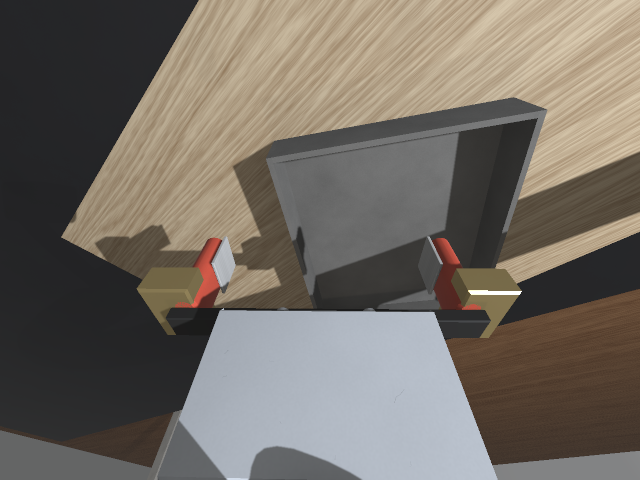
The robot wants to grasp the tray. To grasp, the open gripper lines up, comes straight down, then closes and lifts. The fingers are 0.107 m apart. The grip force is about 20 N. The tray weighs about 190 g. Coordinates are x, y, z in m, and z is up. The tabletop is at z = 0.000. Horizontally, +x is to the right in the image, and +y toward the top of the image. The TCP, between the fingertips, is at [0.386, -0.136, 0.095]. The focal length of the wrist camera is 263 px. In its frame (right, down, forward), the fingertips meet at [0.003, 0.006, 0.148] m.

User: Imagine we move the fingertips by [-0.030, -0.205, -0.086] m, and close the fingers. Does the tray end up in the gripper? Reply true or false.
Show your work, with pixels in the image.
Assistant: Open fingertips: [260, 325] and [342, 325]
Their height above the table: 0.009 m
Way in: clear.
Between the pads: nothing. They close 0.010 m to the side of it.
Answer: false

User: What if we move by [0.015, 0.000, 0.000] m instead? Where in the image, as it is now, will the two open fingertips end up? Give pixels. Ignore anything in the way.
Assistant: [257, 251] and [448, 252]

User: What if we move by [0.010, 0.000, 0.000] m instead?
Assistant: [249, 251] and [440, 251]

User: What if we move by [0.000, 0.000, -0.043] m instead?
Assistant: [249, 210] and [404, 210]

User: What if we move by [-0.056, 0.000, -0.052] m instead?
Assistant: [175, 202] and [322, 202]

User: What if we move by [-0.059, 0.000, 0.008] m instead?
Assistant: [119, 260] and [315, 260]

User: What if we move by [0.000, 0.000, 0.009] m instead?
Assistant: [226, 262] and [426, 263]

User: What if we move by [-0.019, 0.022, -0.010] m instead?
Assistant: [194, 207] and [391, 207]

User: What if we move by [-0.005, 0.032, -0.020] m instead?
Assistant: [220, 184] and [416, 183]
